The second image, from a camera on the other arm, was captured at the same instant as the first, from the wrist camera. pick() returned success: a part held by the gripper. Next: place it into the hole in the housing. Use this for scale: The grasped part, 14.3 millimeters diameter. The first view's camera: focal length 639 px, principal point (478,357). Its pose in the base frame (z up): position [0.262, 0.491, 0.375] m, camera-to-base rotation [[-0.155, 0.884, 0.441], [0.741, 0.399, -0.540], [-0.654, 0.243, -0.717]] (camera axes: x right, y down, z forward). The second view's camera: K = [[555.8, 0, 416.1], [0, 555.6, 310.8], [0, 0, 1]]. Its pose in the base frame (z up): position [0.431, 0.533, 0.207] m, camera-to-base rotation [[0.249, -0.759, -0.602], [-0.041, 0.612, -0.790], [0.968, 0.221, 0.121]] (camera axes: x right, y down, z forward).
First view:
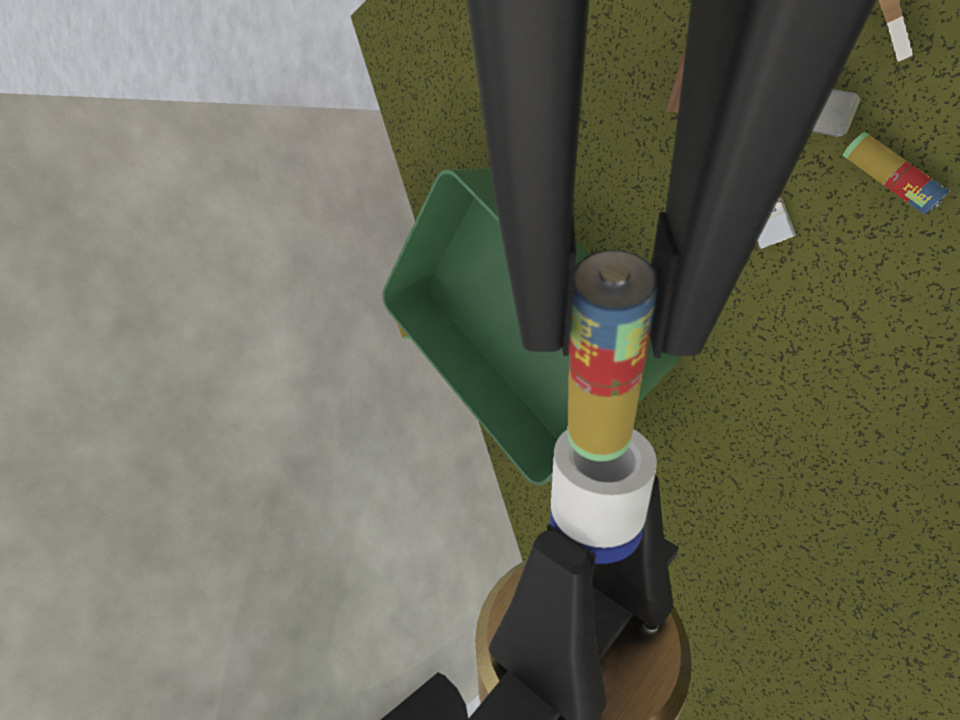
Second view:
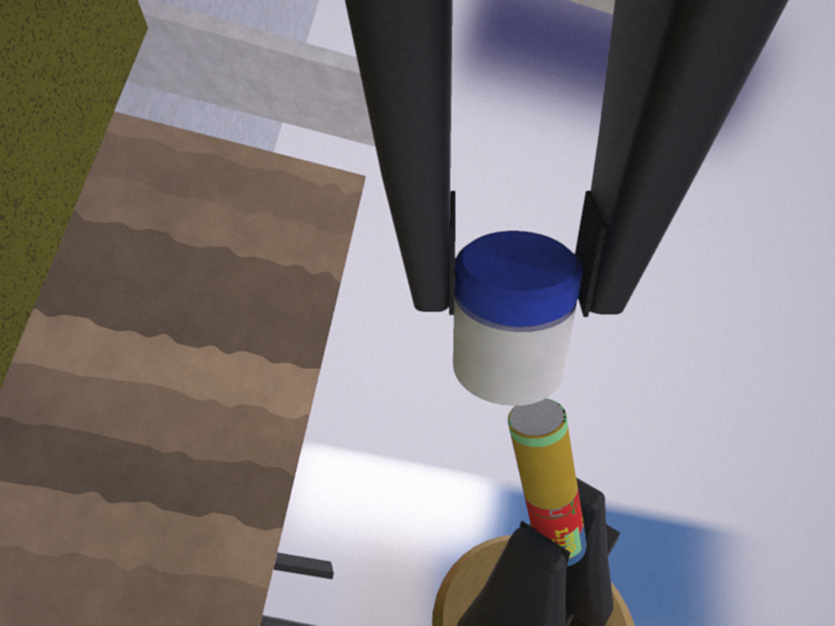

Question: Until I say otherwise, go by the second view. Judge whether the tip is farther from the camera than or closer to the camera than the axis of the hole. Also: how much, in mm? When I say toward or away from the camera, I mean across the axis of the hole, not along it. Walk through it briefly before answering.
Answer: The second view: tip at (536,416), hole at (507,365)
The first view: tip at (599,433), hole at (604,455)
Let g be the gap along the axis, d the offset away from the second view's camera, and s the offset to the right in the second view
s ≈ 8.1 mm
In the second view it looks 11.6 mm out along the axis: 0.73 g - 0.68 d + 0.03 s = 11.6
In the first view it looks -1.8 mm across the axis (right is positive): -0.96 d - 0.29 s = -1.8
Solving: g = 15.0 mm, d = -0.6 mm
=> closer, 0.6 mm
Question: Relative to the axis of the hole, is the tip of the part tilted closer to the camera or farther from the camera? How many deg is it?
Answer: farther, 4°
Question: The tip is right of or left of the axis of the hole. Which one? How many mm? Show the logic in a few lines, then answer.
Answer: Tip at (536,416), hole at (507,365)
Gap along the axis ≈ 15.0 mm
Pushed straight in, it lands at (543,371)
Its miss has a component of 36.2 px right
Scale that way ≈ 4.46 px/mm
Offset = 36.2 / 4.46 = 8.1 mm
=> right, 8.1 mm
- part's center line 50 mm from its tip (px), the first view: (614,278)
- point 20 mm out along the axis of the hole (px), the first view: (612,395)
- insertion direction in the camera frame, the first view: [0.03, 0.78, 0.62]
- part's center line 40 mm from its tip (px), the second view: (556,522)
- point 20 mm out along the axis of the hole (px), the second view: (501,422)
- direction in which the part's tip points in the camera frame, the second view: [-0.25, -0.83, -0.49]
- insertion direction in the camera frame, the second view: [-0.03, -0.79, -0.61]
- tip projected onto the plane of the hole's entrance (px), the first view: (593,477)
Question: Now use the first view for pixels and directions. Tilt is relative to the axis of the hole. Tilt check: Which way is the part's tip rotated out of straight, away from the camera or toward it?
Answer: The tip is rotated 15° away from the camera.
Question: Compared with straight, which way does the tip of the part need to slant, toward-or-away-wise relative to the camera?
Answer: Toward the camera
